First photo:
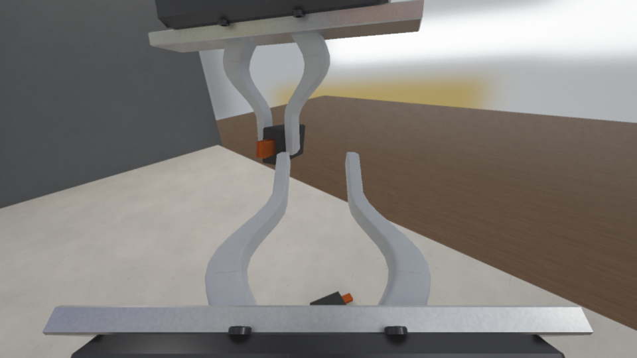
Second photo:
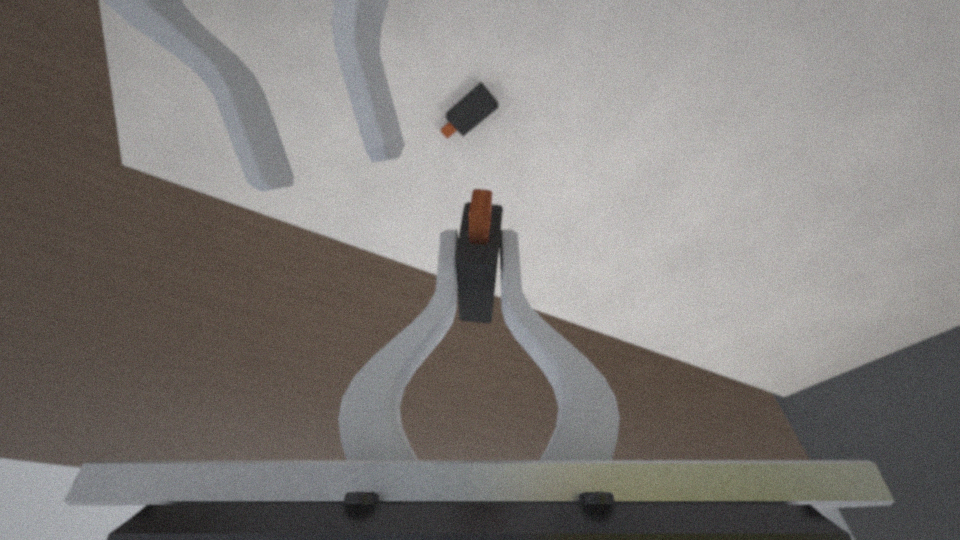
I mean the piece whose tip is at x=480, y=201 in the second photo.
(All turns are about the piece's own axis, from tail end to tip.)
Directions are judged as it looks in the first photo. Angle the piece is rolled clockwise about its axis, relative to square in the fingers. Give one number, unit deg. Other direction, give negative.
6
